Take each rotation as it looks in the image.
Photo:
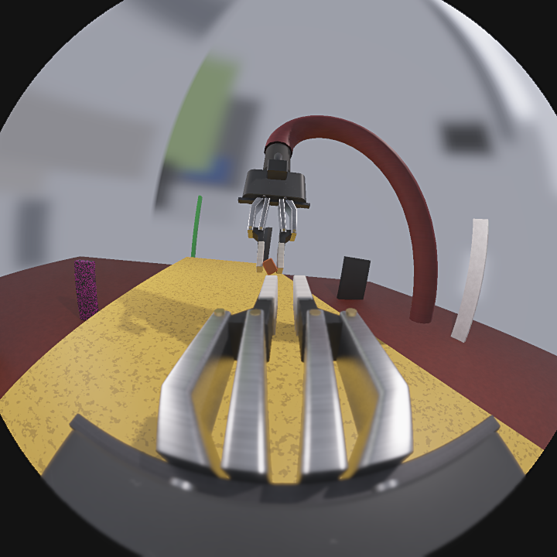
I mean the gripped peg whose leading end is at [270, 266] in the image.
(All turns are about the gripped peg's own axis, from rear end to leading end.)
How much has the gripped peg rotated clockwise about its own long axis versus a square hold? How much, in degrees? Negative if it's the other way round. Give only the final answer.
-31
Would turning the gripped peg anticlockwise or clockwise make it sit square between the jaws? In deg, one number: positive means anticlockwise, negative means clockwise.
-31
